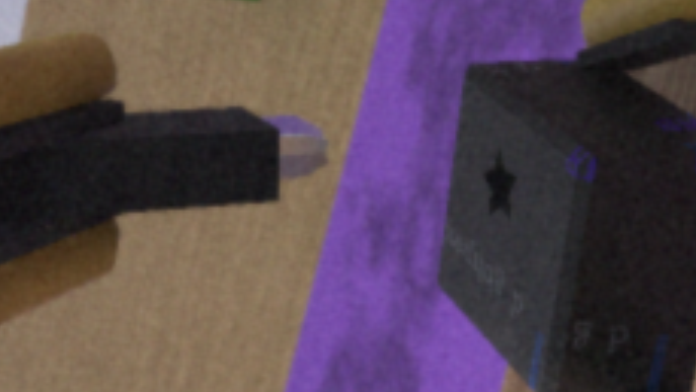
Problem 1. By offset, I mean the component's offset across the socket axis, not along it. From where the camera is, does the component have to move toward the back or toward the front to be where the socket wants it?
front
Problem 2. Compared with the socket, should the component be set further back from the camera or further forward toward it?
Further forward
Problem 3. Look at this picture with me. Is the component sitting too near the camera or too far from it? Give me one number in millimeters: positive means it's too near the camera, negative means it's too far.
-5.8 mm
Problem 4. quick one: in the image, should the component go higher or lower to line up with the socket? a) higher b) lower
b
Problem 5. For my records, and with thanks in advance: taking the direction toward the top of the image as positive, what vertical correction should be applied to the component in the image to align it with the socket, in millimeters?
-4.7 mm
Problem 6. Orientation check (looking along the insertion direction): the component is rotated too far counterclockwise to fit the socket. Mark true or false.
True
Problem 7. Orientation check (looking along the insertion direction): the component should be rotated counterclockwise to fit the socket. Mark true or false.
False
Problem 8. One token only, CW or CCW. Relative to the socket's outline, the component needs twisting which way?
CW
